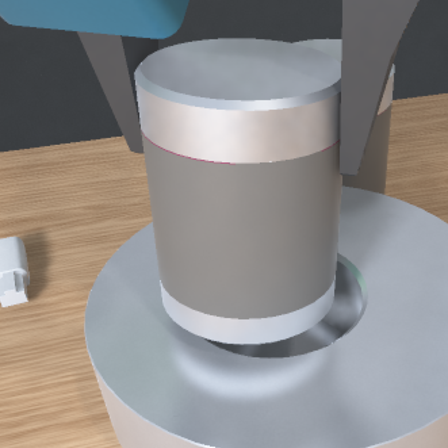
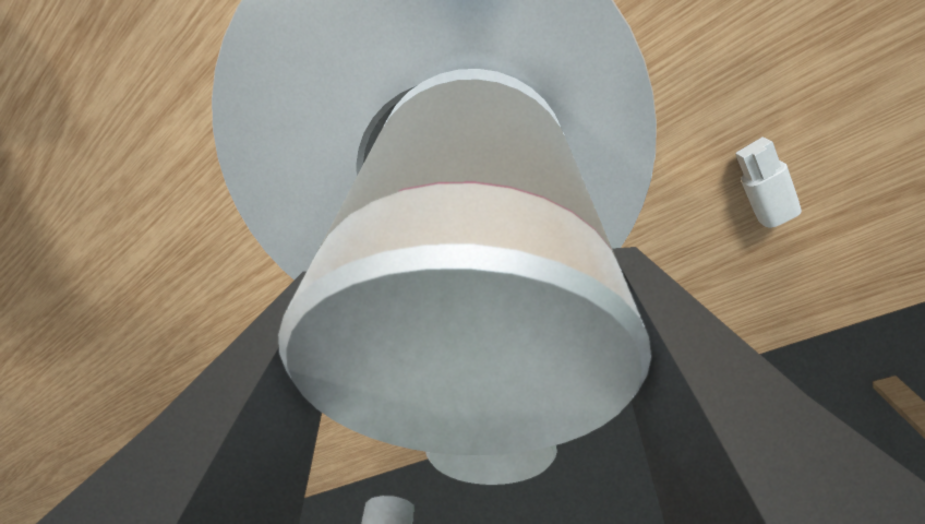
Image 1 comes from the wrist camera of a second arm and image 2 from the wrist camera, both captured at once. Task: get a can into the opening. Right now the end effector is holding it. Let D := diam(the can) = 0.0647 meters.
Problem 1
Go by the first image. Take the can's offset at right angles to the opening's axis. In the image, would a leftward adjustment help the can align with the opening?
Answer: No
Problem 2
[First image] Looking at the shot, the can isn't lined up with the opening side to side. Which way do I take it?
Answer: Right
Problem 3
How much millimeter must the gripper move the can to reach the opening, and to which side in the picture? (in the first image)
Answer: 10 mm to the right
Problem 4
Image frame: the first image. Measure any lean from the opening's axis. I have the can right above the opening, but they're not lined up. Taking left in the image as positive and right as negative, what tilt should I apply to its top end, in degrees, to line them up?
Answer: 3.0°
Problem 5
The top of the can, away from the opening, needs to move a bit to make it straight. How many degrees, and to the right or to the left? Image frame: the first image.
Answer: 3.0° to the left
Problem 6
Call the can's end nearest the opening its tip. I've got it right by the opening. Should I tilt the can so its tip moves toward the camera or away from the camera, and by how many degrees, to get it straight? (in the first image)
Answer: Tip away from the camera, 4.6°
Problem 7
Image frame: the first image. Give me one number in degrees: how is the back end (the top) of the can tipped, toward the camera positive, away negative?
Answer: -4.6°
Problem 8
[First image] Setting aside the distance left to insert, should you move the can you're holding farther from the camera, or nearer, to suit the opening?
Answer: Farther
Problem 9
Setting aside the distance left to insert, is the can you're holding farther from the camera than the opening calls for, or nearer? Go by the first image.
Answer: Nearer
